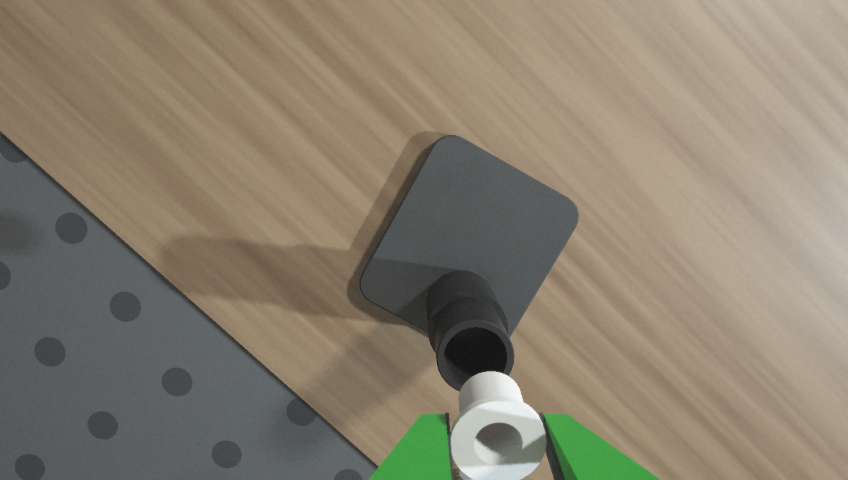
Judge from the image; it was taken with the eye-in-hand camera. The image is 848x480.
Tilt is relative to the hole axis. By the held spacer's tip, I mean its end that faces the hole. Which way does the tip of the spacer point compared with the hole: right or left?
Right
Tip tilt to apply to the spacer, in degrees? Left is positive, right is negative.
+2°
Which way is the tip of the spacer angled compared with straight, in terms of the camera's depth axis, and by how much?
Toward the camera, 7°
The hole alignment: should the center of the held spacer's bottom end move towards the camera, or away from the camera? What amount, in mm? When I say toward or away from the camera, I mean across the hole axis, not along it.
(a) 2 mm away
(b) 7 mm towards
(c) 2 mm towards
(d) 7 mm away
a
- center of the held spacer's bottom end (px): [489, 399]
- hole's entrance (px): [475, 357]
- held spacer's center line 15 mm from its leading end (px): [497, 437]
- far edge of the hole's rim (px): [483, 386]
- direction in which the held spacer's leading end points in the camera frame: [0.00, -0.28, 0.96]
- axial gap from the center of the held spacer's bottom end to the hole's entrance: 35 mm
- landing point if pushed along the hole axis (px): [475, 349]
